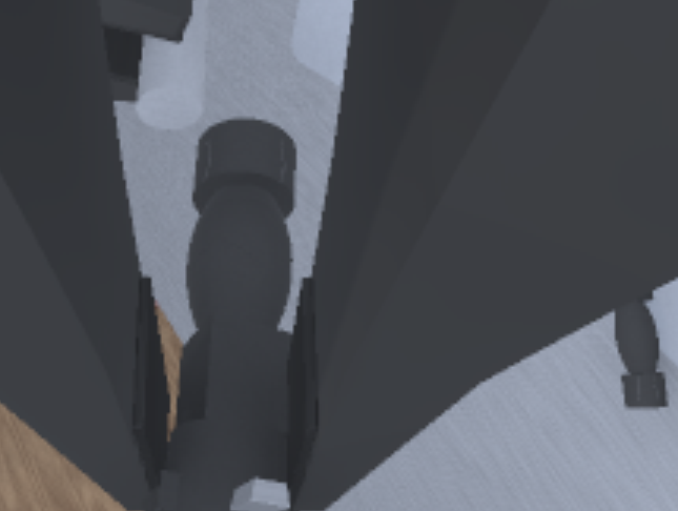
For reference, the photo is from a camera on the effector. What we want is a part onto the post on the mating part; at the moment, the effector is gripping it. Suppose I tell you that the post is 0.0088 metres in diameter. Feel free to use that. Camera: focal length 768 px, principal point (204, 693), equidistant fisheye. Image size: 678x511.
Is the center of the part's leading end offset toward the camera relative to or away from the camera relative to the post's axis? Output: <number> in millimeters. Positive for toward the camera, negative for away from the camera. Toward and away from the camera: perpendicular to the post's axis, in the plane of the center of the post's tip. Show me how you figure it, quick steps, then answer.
Leading end at (246, 148), post at (169, 109)
Gap along the axis ≈ 0.4 mm
Pushed straight on, it lands at (246, 145)
Its miss has a component of 34.7 px away from the camera
Scale that way ≈ 4.69 px/mm
Offset = 34.7 / 4.69 = 7.4 mm
Final answer: -7.4
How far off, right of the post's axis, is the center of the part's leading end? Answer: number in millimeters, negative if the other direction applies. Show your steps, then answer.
Leading end at (246, 148), post at (169, 109)
Gap along the axis ≈ 0.4 mm
Pushed straight on, it lands at (246, 145)
Its miss has a component of 78.5 px right
Scale that way ≈ 7.41 px/mm
Offset = 78.5 / 7.41 = 10.6 mm
Final answer: 10.6
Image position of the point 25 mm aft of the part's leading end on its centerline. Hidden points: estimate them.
(238, 290)
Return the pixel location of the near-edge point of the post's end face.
(168, 86)
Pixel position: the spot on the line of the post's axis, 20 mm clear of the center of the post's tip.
(162, 219)
